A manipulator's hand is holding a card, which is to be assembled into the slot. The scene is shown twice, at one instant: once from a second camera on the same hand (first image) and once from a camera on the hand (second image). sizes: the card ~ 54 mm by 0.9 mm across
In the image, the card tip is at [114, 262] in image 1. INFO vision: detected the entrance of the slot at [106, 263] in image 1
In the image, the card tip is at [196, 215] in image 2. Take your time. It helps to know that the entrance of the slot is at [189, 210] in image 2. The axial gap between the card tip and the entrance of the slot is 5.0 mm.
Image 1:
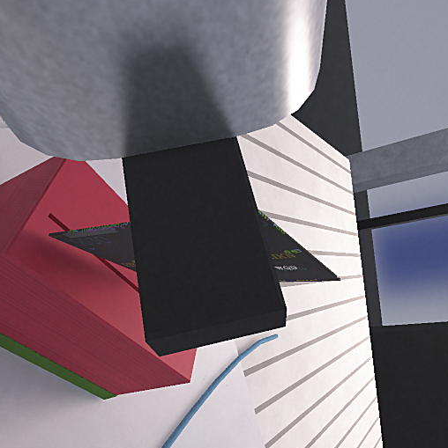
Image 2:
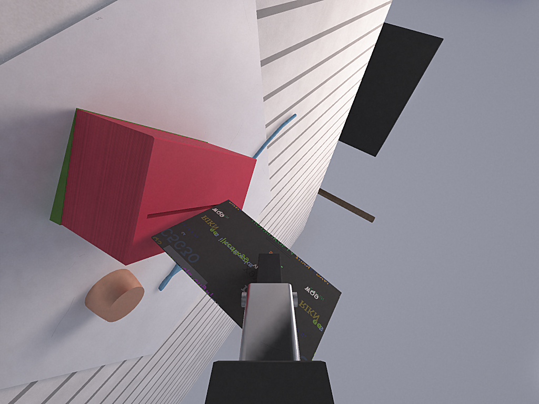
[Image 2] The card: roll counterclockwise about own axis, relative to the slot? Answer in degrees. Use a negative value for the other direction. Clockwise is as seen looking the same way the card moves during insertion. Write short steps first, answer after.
Across its tip, its midline runs from [153, 235] to [226, 200]
Matched to the slot, that would run from [158, 222] to [222, 210]
So it's rolled about 18° counterclockwise
Answer: 18

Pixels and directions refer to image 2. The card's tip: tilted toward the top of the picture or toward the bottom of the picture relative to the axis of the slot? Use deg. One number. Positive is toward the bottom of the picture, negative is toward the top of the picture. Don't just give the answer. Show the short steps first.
Tip at [196, 215]
50 mm back along its center line: [265, 277]
If it were straight, that would be at [277, 253]
The difference has a component of 27.1 px toward the bottom of the picture
At about 2.11 px/mm, that's 27.1 / 2.11 = 12.8 mm
Its tail end leans asin(12.8 / 50) = 15° that way, so its tip points toward the top of the picture
Answer: -15

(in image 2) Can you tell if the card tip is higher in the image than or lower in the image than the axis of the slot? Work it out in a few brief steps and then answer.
Tip at [196, 215], slot at [189, 210]
Gap along the axis ≈ 5.0 mm
Pushed straight in, it lands at [189, 212]
Its miss has a component of 2.0 px toward the bottom of the picture
Scale that way ≈ 1.83 px/mm
Offset = 2.0 / 1.83 = 1.1 mm
Answer: lower

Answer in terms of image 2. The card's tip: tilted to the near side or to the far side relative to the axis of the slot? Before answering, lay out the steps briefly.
If it were straight, the card would be seen about 57° from end-on
It's seen about 64° from end-on
Its tail end leans 64 - 57 = 7° to the far side, so its tip points to the near side
Answer: near side

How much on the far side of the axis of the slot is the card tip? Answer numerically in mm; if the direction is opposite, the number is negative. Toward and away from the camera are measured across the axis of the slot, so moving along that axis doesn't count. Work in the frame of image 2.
0.5

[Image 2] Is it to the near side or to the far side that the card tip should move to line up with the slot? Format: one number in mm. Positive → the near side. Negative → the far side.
0.5
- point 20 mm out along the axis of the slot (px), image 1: [144, 249]
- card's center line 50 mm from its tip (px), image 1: [209, 256]
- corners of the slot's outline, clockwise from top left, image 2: [148, 214], [218, 204], [217, 207], [147, 218]
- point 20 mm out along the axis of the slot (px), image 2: [218, 223]
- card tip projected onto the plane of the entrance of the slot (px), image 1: [105, 265]

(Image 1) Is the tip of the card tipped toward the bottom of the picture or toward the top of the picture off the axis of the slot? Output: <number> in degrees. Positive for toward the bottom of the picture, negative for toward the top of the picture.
-9

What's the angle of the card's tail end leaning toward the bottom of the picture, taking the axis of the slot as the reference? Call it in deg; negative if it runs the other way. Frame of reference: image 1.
9
